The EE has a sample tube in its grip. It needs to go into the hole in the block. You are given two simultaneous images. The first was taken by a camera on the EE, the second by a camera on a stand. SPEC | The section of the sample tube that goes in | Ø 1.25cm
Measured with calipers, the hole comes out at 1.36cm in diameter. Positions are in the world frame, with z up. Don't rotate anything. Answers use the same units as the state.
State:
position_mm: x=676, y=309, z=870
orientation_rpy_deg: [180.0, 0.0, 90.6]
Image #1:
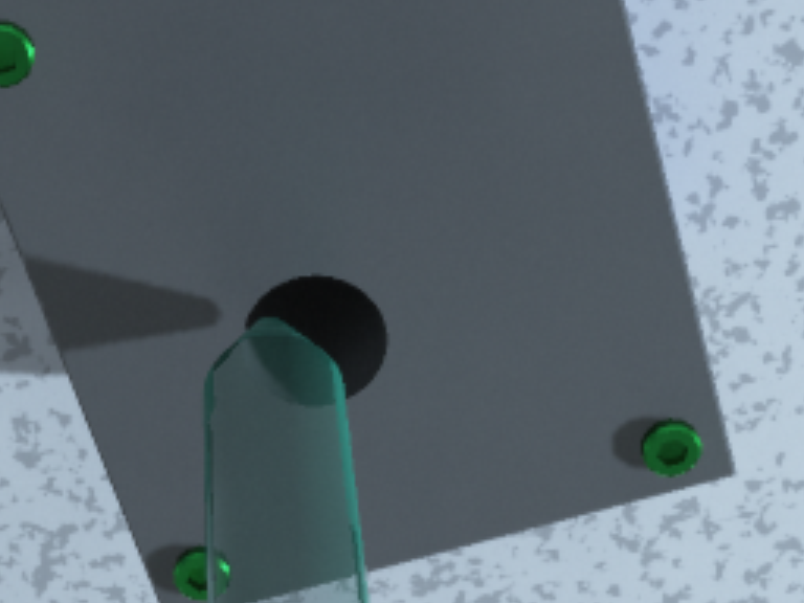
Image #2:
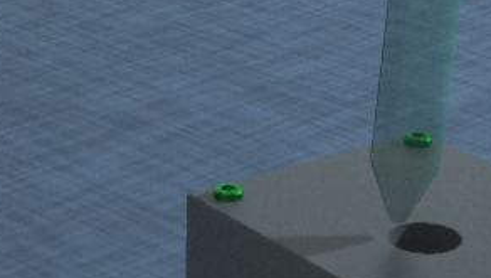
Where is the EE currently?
x=676, y=309, z=870
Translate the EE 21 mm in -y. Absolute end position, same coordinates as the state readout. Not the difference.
x=676, y=288, z=870
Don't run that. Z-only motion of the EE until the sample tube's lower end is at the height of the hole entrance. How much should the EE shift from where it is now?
x=0, y=0, z=-3
